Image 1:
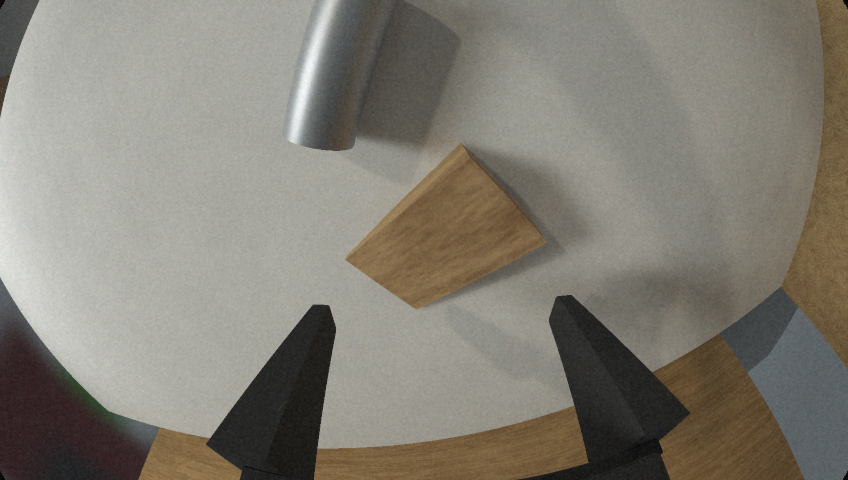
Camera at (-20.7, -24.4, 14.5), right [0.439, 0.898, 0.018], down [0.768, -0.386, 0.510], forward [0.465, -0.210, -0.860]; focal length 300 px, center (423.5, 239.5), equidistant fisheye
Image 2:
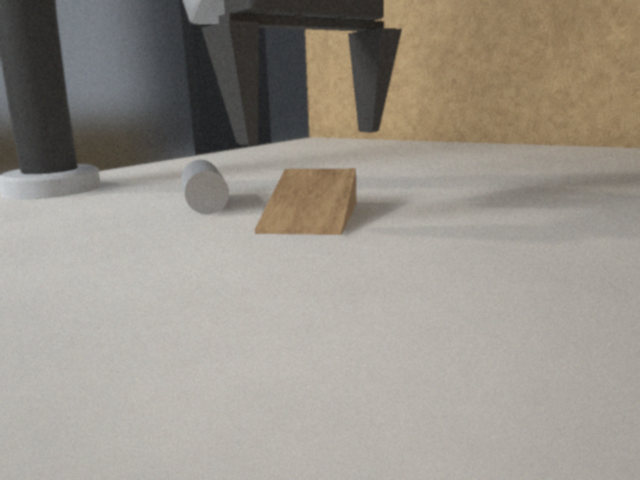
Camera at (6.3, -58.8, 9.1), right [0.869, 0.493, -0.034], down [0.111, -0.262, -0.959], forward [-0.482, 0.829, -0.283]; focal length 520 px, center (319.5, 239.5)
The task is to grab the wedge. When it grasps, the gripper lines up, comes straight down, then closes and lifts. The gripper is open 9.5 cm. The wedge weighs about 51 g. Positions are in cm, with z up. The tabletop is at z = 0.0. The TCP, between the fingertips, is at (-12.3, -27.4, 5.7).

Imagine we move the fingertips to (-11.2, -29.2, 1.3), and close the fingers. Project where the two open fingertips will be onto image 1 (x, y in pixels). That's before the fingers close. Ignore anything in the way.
(335, 283) and (499, 279)

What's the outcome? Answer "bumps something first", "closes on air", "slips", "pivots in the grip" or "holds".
slips
